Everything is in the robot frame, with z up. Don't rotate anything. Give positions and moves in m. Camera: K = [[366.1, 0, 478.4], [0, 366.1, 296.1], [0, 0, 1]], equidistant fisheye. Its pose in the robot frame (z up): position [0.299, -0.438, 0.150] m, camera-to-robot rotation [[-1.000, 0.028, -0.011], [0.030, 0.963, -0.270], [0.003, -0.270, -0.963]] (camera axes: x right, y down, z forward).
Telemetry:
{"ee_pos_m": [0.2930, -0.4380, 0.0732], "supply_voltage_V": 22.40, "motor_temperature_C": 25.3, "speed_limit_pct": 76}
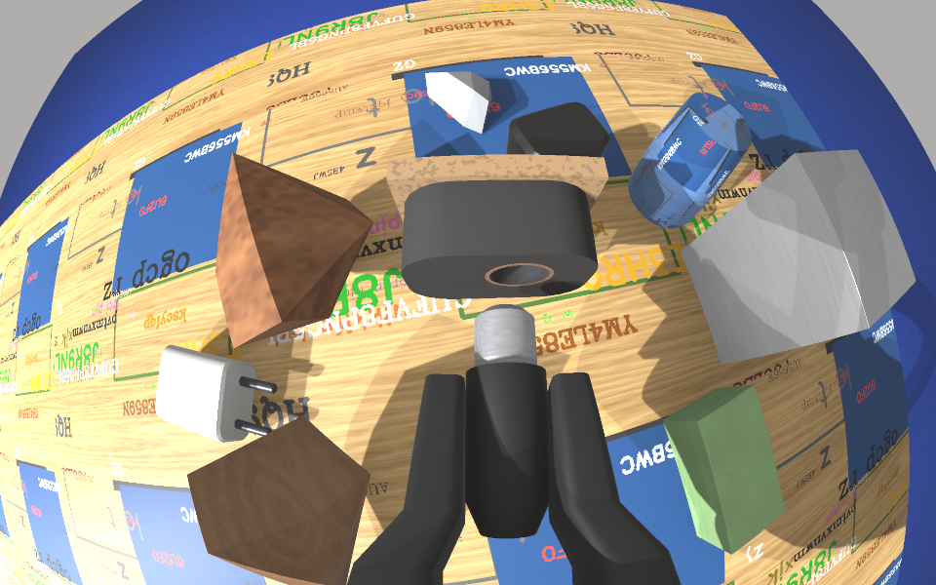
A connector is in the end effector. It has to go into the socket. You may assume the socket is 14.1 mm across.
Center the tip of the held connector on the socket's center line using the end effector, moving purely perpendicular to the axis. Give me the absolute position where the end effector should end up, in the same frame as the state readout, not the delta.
[0.2890, -0.4380, 0.0729]

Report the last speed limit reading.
76%
